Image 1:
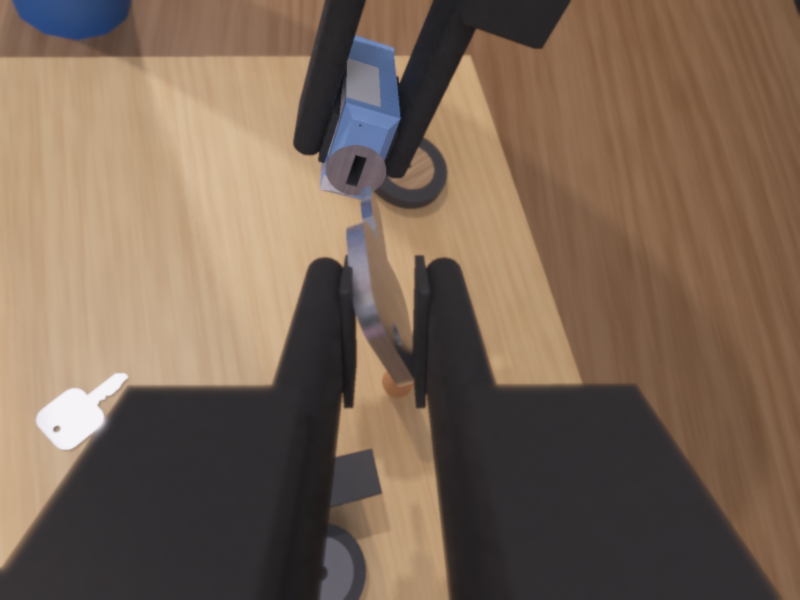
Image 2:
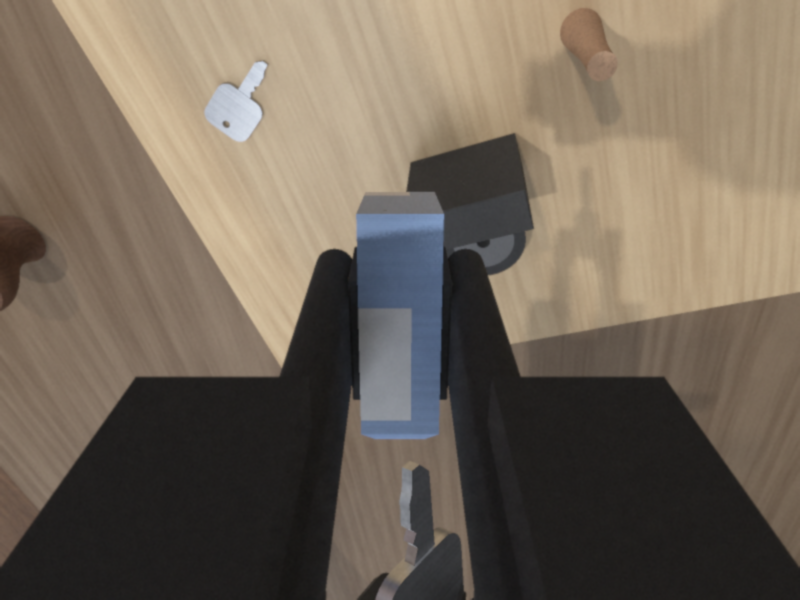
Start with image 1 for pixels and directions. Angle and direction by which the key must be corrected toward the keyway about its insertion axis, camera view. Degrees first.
38° clockwise
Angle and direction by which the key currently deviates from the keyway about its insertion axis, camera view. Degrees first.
38° counterclockwise
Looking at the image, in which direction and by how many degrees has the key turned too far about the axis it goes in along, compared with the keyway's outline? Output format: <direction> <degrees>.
counterclockwise 38
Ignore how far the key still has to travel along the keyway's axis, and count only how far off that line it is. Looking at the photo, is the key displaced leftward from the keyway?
No
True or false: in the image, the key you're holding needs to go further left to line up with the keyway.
True
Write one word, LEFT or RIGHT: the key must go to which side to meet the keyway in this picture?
LEFT
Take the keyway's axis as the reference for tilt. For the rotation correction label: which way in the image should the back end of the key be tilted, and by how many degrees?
Left, 4°
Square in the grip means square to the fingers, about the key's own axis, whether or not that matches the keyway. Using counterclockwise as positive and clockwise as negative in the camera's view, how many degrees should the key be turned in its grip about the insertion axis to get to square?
-20°
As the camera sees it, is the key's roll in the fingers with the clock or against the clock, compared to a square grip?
against the clock
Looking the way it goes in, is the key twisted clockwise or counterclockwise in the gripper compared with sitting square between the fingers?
It's twisted counterclockwise in the gripper.
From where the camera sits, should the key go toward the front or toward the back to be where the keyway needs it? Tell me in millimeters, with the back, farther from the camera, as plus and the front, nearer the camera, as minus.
+2.6 mm
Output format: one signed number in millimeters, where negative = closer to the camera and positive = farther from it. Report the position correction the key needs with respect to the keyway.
2.6
